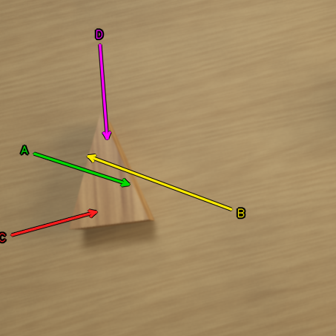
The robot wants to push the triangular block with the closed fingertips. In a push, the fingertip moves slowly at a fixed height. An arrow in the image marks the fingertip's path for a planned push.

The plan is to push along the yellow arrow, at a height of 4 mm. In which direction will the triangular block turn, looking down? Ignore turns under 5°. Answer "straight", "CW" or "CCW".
CCW
